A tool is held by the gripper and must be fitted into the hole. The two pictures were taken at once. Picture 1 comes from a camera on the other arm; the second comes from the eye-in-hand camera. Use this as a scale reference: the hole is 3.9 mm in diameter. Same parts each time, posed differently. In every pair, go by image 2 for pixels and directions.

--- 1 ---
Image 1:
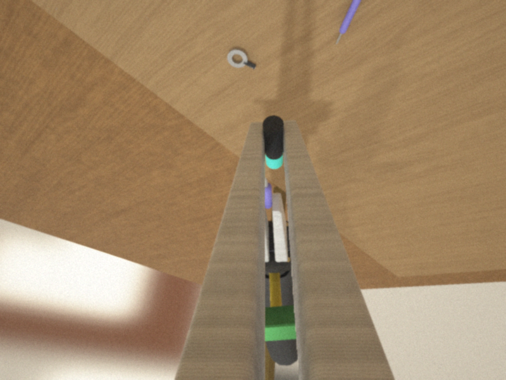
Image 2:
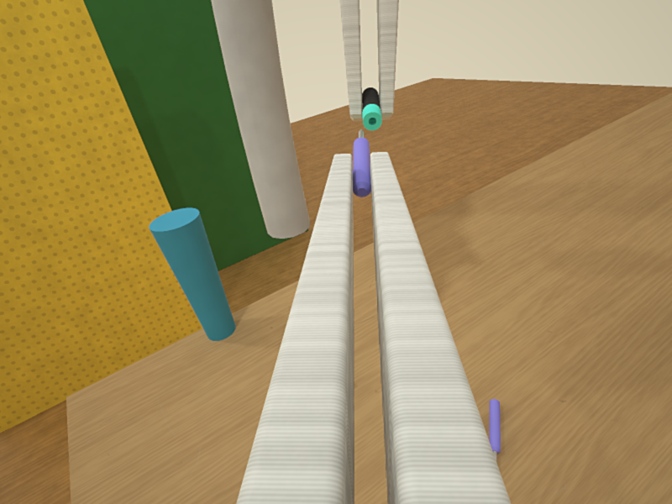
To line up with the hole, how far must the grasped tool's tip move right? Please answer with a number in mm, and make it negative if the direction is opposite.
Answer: 5.5
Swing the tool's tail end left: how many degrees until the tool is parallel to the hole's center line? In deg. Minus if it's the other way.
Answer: 0
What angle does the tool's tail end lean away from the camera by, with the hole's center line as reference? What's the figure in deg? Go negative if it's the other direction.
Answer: 1
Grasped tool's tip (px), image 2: (361, 129)
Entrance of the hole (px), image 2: (372, 121)
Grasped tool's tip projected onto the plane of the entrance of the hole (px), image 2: (360, 116)

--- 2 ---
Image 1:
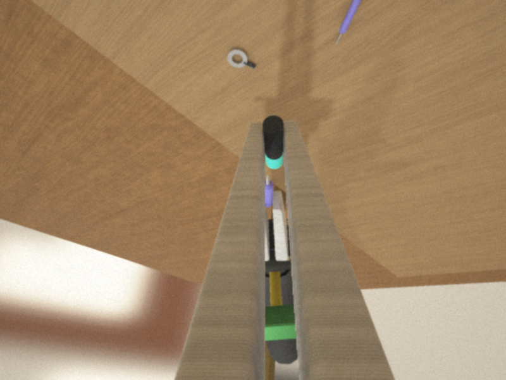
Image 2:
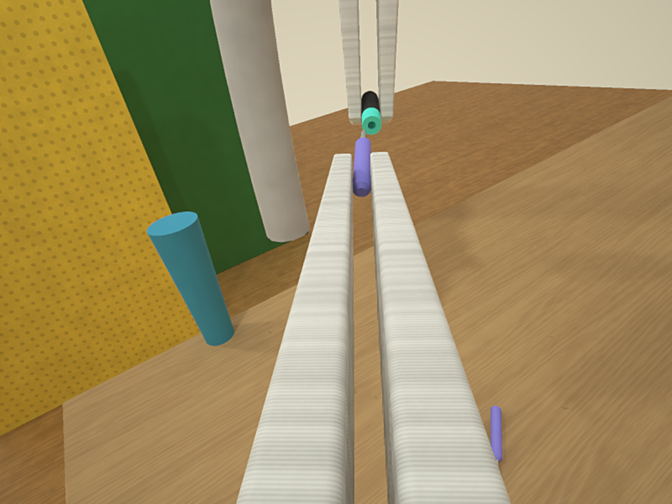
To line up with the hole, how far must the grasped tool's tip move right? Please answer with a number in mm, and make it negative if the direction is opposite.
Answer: 3.9
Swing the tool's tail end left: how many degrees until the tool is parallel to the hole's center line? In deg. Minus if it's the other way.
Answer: -2
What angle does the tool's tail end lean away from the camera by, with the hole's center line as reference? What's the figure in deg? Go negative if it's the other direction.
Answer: 1
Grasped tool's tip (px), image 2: (363, 129)
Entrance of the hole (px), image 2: (371, 125)
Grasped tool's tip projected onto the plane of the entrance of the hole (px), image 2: (363, 120)

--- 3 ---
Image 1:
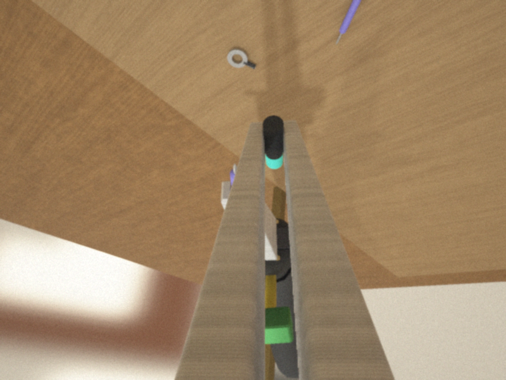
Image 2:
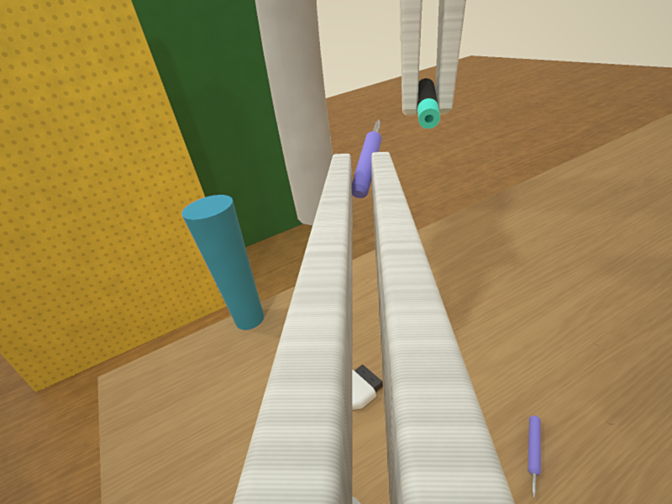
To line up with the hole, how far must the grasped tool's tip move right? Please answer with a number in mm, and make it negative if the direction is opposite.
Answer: 21.9
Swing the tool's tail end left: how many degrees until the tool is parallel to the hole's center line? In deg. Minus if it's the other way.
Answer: -7
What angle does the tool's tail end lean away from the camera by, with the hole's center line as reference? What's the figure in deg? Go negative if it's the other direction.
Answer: 4
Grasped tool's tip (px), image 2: (379, 119)
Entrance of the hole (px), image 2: (429, 118)
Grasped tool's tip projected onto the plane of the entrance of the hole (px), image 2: (379, 119)

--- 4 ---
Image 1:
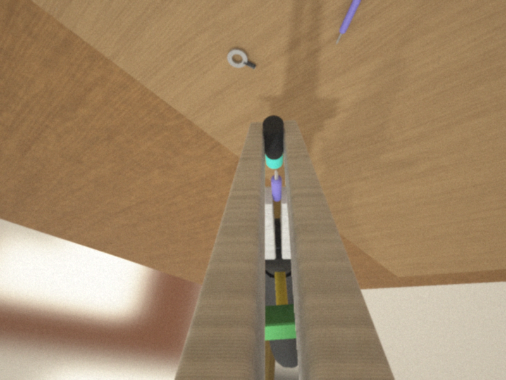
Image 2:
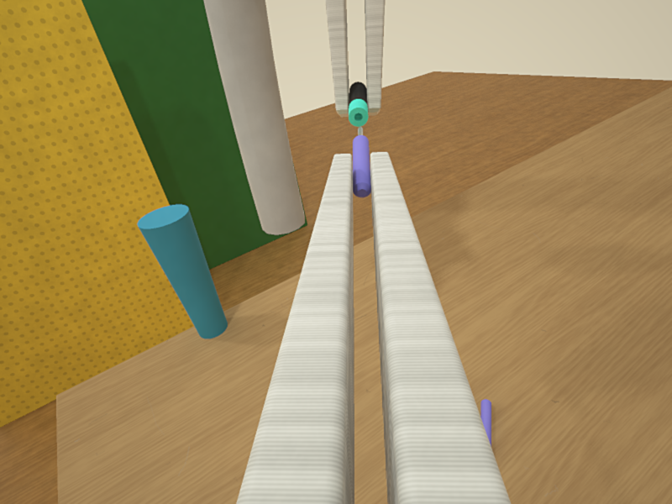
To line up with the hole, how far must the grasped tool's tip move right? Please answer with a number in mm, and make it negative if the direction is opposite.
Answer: -0.8
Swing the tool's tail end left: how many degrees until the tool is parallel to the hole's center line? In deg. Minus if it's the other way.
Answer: 0
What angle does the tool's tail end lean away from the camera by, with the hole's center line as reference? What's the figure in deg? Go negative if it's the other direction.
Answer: 2
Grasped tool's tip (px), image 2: (360, 126)
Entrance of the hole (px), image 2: (358, 117)
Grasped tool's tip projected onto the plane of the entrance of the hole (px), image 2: (360, 116)

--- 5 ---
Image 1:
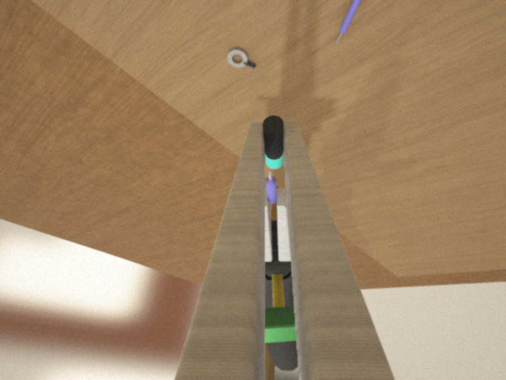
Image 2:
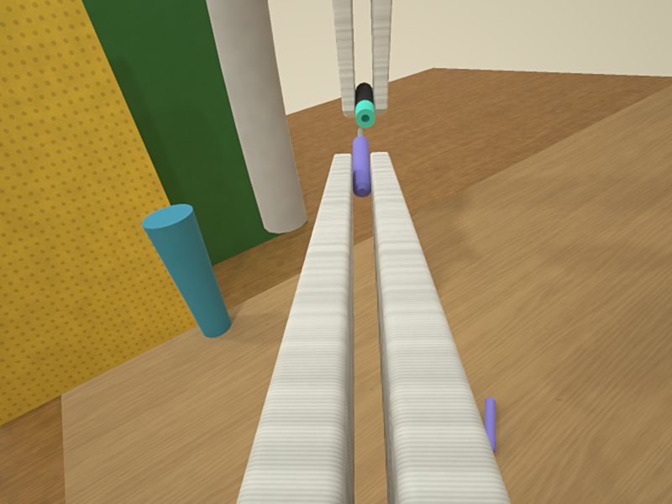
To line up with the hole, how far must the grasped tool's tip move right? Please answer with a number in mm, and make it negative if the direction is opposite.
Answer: 2.7
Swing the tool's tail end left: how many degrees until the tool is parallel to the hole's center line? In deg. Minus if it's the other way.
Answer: 0
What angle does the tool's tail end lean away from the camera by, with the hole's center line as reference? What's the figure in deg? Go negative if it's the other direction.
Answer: 1
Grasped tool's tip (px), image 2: (360, 127)
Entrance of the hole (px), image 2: (365, 118)
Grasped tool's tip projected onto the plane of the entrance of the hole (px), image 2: (359, 117)

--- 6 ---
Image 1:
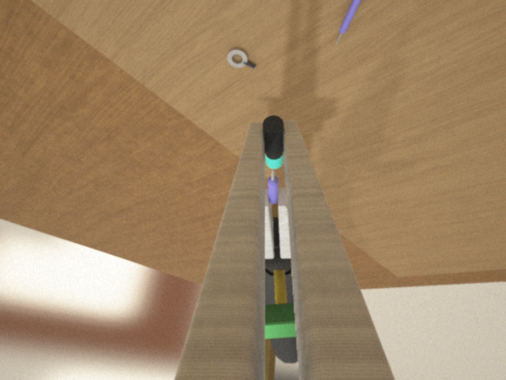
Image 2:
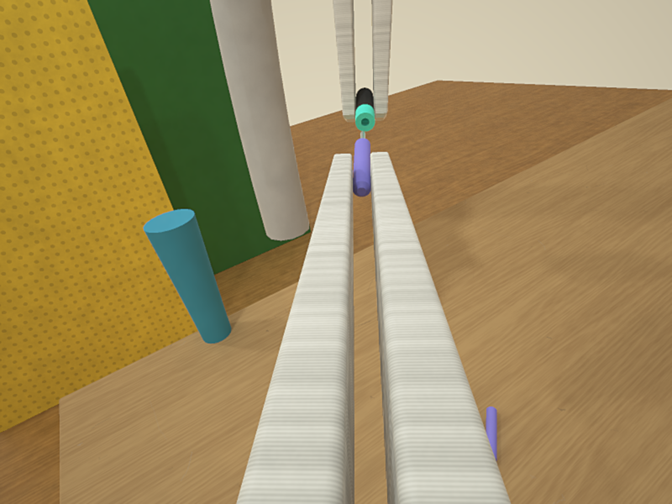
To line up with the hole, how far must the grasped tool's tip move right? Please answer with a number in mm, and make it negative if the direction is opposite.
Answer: 1.1
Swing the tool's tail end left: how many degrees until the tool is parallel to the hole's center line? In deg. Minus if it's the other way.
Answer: -1
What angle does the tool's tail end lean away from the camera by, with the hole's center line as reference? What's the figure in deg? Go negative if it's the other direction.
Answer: 0
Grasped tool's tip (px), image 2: (362, 130)
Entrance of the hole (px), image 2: (365, 122)
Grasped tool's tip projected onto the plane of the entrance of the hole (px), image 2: (362, 121)
